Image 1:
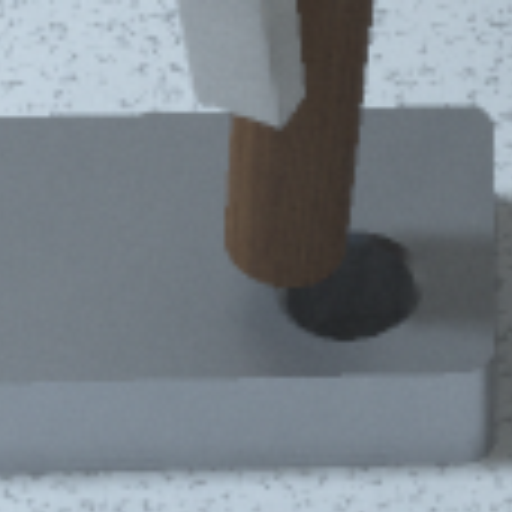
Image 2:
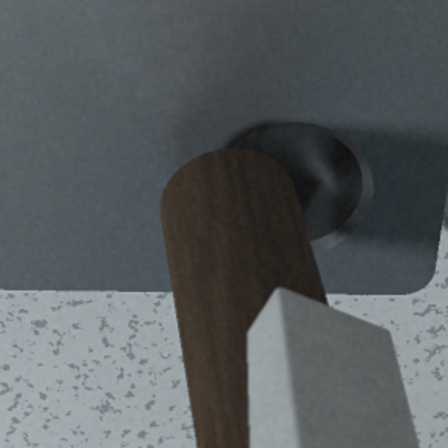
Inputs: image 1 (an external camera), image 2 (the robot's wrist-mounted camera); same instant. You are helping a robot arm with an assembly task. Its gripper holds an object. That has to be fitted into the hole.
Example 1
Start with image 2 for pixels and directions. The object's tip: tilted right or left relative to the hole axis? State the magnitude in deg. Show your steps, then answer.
Tip at [225, 194]
20 mm back along its center line: [250, 306]
If it were straight, that would be at [225, 299]
The difference has a component of 24.8 px right
At about 9.44 px/mm, that's 24.8 / 9.44 = 2.6 mm
Its rear end leans asin(2.6 / 20) = 7° that way, so its tip points left
Final answer: 7° left
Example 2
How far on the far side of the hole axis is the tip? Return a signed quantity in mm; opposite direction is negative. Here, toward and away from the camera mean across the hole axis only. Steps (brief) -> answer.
Image 2: tip at [225, 194], hole at [293, 191]
Image 1: tip at [284, 250], hole at [349, 285]
Let g be the gap along the axis, d the offset away from image 2's camera, and s the offset to the right in image 2
s ≈ -8.1 mm
In image 2 it looks -0.3 mm out along the axis: 0.55 g + 0.83 d + 0.04 s = -0.3
In image 1 it looks 5.0 mm out along the axis: 0.7 g - 0.71 d - 0.01 s = 5.0
Solving: g = 4.2 mm, d = -2.8 mm
Final answer: -2.8
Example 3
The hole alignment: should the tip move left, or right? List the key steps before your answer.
Tip at [225, 194], hole at [293, 191]
Gap along the axis ≈ 4.2 mm
Pushed straight in, it lands at [225, 175]
Its miss has a component of 66.7 px left
Scale that way ≈ 8.21 px/mm
Offset = 66.7 / 8.21 = 8.1 mm
Final answer: right
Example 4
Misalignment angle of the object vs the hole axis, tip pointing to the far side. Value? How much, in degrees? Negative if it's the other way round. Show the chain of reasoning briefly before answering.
If it were straight, the object would be seen about 33° from end-on
It's seen about 37° from end-on
Its rear end leans 37 - 33 = 4° to the far side, so its tip points to the near side
Final answer: -4
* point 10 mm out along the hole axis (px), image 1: [345, 229]
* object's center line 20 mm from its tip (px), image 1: [294, 140]
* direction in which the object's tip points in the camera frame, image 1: [-0.08, 0.45, 0.89]
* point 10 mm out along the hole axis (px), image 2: [296, 239]
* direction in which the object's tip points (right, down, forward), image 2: [-0.16, -0.64, 0.75]
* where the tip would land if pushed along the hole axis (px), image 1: [287, 274]
